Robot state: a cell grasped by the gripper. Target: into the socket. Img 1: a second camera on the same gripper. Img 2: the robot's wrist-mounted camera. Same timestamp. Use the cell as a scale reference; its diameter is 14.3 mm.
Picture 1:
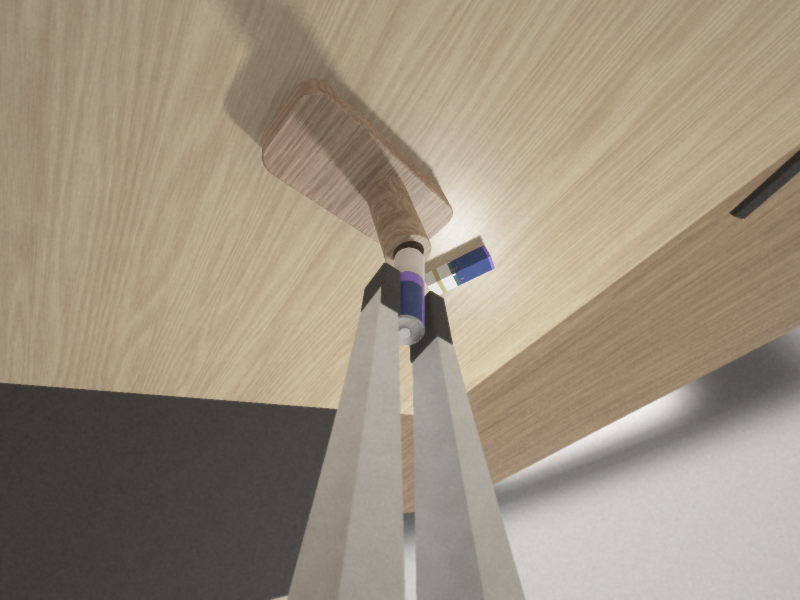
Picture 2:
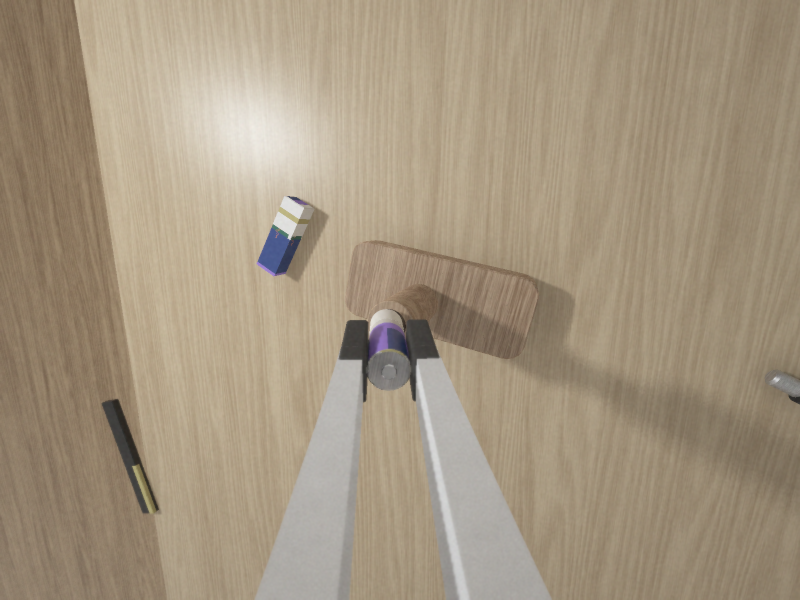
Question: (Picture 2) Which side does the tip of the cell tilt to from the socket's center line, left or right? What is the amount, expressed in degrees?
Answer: Left, 21 deg

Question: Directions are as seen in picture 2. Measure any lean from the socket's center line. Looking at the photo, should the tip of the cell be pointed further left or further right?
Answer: It should be pointed further right.

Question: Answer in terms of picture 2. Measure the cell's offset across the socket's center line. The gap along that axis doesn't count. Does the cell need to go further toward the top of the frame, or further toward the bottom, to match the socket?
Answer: Further toward the bottom

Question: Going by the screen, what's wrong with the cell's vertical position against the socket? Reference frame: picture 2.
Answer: It's high
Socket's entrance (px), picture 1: (408, 253)
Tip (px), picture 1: (409, 260)
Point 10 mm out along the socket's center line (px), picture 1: (413, 268)
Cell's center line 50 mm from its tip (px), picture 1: (404, 331)
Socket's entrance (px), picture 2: (389, 325)
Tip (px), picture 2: (386, 324)
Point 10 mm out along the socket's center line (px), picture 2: (382, 331)
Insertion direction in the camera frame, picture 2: [0.31, -0.20, 0.93]
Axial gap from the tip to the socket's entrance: 3.5 mm
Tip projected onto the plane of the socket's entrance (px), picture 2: (389, 322)
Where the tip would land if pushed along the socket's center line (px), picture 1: (407, 255)
